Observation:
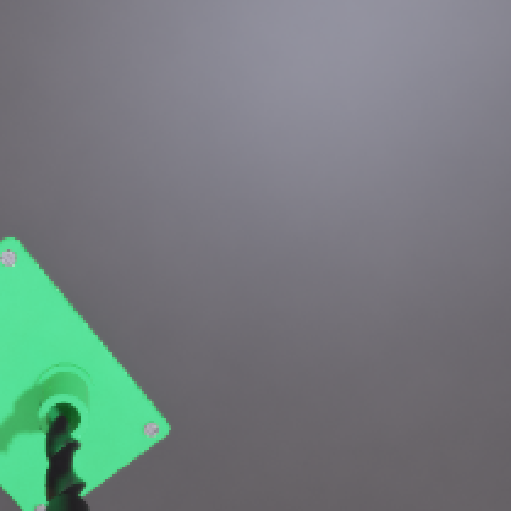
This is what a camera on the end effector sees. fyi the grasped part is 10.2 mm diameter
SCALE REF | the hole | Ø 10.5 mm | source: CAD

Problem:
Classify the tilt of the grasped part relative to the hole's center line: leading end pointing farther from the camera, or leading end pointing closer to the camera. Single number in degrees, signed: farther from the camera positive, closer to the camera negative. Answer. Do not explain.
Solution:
1
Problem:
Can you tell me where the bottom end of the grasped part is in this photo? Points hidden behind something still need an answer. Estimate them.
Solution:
(62, 430)
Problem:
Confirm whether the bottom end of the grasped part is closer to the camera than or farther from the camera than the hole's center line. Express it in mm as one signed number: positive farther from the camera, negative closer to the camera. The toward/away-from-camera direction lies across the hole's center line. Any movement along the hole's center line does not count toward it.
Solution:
0.7
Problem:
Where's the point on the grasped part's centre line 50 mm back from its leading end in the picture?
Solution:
(67, 508)
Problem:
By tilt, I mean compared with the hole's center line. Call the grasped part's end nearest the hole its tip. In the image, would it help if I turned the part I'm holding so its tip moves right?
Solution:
Yes
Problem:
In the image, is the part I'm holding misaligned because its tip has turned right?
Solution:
No
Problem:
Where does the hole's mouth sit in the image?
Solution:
(63, 418)
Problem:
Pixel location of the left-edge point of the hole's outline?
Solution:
(46, 417)
